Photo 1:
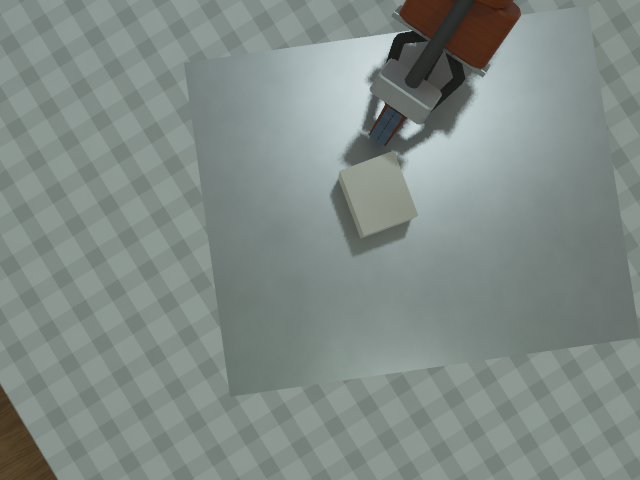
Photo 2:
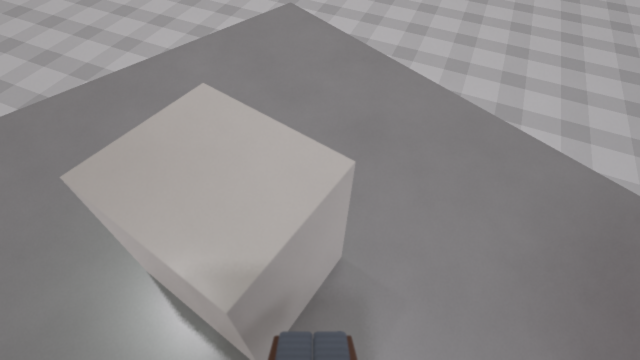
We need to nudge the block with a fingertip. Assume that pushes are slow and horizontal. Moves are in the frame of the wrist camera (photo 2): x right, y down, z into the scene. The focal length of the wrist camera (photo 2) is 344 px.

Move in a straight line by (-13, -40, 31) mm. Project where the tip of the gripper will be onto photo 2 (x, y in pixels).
(277, 201)

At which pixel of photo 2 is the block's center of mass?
(232, 225)

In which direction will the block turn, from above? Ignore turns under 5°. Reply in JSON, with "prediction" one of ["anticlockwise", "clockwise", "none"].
{"prediction": "anticlockwise"}
